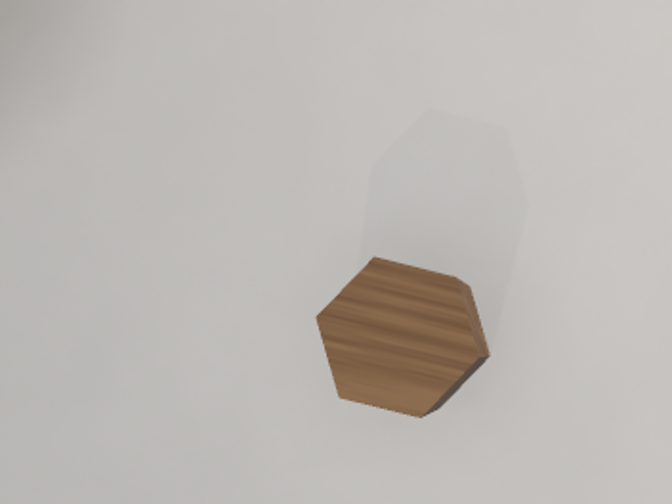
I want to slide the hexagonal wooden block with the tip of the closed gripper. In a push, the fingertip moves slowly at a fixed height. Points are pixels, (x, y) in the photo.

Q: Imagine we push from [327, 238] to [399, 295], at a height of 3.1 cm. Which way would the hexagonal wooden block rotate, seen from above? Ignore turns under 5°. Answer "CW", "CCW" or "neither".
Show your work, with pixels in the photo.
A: In the photo, it goes mostly right.
The center of mass is at [409, 338]. Projected to the push's height, it's at [404, 337].
The push's line passes above the center of mass.
Pushing right, above the center of mass, turns it clockwise.
Answer: CW
